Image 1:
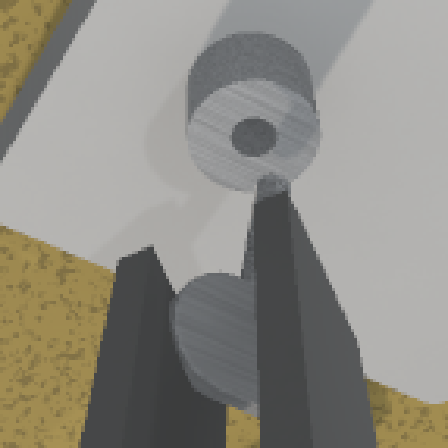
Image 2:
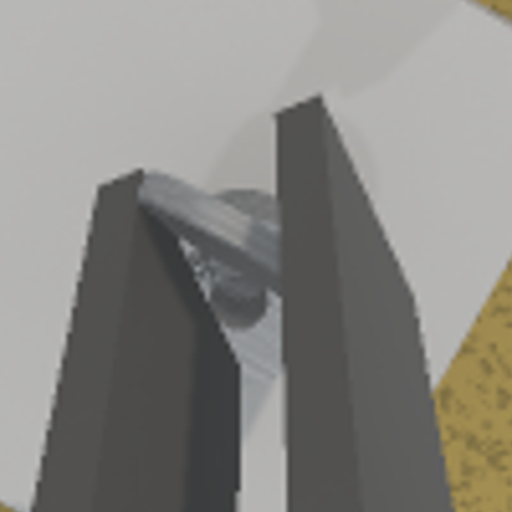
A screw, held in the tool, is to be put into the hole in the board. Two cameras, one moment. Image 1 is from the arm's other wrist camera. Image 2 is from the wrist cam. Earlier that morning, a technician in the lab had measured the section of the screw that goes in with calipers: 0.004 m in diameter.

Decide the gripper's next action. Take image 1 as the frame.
Tilt the screw's tail end 12° right and 17° toward the camera, pivoting on its tip. Shift the screw 1.7 mm left and 4.3 mm toward the camera. Then slide it straight in.
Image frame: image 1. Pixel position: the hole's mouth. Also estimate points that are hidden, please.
(253, 137)
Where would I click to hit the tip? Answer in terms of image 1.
(273, 184)
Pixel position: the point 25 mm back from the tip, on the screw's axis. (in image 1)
(241, 400)
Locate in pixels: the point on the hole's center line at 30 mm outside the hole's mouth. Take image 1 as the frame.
(270, 330)
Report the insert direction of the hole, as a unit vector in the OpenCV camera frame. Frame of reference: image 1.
[-0.04, -0.44, 0.90]
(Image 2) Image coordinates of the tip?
(212, 260)
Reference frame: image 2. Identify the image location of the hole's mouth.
(238, 300)
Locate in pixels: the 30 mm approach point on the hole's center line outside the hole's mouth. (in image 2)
(218, 426)
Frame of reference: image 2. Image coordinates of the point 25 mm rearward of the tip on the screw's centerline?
(255, 241)
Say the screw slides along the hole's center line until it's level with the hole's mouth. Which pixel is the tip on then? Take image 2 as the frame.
(214, 251)
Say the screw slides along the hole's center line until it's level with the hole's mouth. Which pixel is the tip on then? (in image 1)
(272, 168)
